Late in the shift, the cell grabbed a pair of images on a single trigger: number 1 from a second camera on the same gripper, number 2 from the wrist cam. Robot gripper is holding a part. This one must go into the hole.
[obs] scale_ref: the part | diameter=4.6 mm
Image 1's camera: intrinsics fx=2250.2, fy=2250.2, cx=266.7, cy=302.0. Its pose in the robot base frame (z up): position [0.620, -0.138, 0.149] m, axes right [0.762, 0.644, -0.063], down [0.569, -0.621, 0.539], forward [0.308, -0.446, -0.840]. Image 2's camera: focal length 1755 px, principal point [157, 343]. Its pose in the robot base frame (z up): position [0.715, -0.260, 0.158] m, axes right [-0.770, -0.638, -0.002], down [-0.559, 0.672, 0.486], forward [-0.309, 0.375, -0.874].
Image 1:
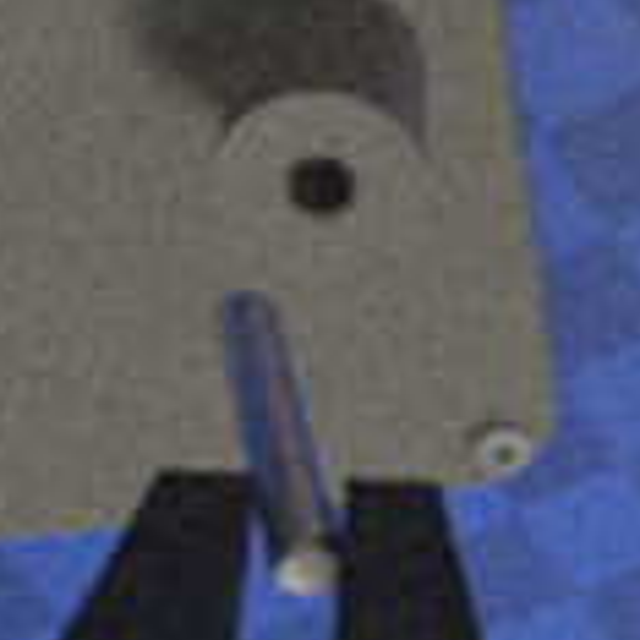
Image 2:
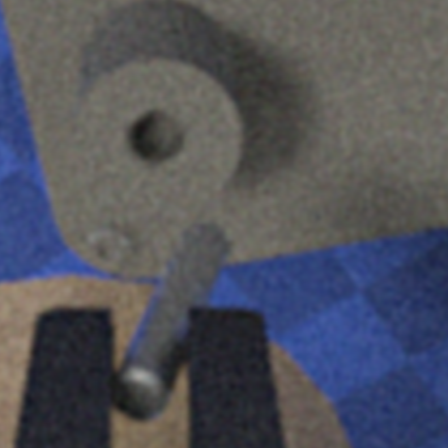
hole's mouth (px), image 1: [319, 187]
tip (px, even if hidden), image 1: [245, 314]
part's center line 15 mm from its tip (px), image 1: [276, 440]
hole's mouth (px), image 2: [157, 139]
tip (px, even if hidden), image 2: [205, 242]
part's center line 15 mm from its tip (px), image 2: [171, 319]
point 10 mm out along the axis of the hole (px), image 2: [157, 180]
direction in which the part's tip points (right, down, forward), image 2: [0.21, -0.47, 0.86]
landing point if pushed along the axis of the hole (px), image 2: [200, 152]
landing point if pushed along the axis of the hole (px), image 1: [264, 169]
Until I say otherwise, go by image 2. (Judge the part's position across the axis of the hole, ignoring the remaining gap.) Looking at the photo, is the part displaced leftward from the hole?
No
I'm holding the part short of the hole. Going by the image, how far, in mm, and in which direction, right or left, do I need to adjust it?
4.3 mm, left
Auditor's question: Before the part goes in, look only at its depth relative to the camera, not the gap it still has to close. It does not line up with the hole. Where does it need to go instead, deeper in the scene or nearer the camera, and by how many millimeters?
Nearer the camera, 1.5 mm
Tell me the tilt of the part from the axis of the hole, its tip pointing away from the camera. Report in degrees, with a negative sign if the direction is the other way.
0
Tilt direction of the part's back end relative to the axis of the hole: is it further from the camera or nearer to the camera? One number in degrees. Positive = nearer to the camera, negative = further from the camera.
0
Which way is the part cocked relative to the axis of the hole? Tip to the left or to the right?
right
